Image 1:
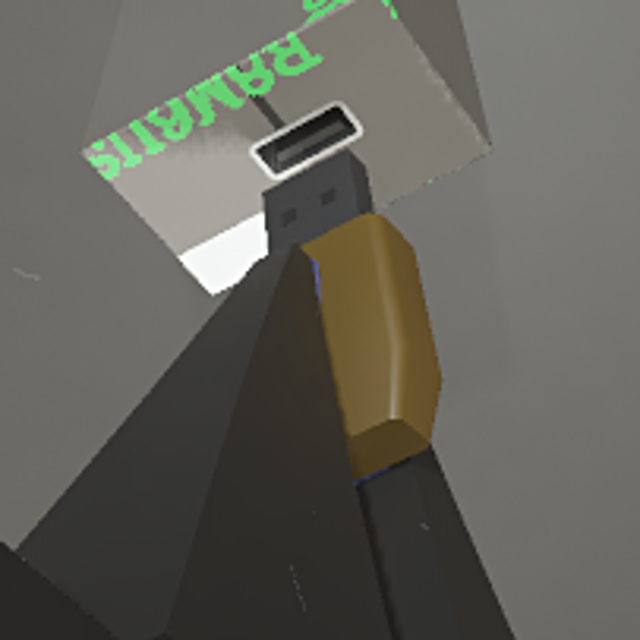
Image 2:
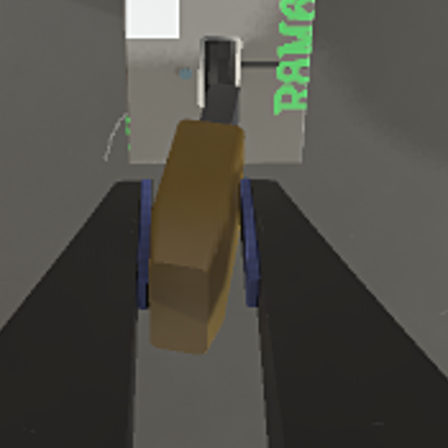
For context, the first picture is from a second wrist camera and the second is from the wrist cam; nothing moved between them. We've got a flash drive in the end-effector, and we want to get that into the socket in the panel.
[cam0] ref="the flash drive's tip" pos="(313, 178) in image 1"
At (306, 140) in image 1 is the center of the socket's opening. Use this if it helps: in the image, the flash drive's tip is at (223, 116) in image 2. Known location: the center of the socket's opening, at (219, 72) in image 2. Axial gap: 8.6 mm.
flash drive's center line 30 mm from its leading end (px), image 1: (346, 417)
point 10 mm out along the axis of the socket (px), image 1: (306, 192)
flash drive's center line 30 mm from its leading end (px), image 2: (185, 279)
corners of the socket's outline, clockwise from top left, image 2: (204, 39), (236, 39), (234, 104), (203, 104)
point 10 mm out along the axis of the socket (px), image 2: (222, 115)
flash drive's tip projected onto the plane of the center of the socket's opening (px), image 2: (221, 79)
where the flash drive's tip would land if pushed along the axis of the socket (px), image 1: (313, 134)

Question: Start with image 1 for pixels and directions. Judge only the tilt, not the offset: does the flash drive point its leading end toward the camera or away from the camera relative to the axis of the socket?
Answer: toward

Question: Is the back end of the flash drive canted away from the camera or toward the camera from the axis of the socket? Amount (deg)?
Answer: away, 10°

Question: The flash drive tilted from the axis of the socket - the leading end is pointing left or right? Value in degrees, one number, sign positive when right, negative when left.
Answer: -6

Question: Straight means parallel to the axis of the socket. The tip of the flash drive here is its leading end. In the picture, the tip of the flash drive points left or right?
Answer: left

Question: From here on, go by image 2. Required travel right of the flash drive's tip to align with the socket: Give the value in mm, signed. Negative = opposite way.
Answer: -0.2
